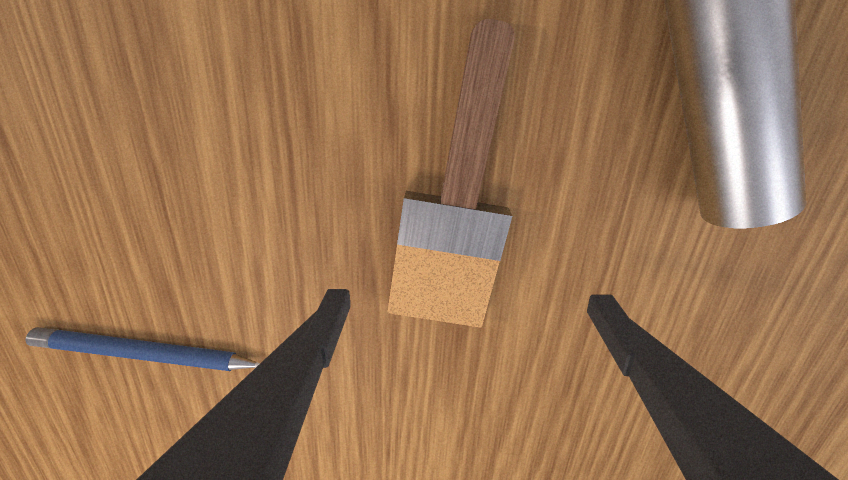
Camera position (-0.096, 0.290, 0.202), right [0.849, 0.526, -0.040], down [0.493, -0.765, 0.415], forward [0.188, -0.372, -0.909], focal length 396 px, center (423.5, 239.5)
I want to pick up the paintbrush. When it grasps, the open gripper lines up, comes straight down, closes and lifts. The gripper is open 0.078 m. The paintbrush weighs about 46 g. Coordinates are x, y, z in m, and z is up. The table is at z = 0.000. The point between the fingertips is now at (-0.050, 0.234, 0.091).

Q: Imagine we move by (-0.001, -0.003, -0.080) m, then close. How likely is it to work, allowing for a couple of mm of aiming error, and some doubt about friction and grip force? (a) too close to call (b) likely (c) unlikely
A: a

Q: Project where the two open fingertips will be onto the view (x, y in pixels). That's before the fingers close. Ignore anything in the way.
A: (377, 216) and (529, 219)

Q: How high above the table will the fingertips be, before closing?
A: 0.011 m
